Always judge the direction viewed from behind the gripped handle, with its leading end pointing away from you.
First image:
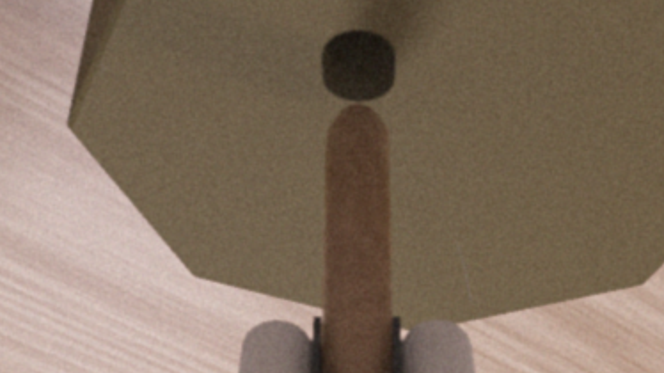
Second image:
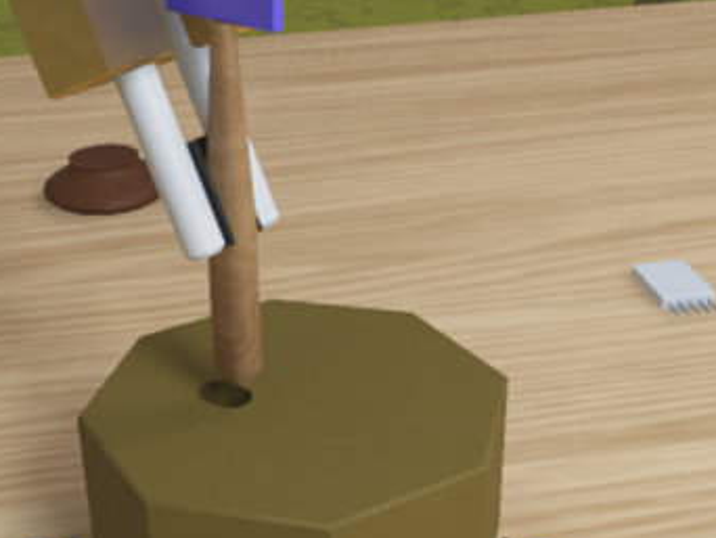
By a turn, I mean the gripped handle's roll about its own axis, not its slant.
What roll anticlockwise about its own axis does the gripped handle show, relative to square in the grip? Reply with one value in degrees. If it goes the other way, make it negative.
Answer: -4

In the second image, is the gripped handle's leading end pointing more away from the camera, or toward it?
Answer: Away

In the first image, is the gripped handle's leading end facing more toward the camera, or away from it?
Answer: Away
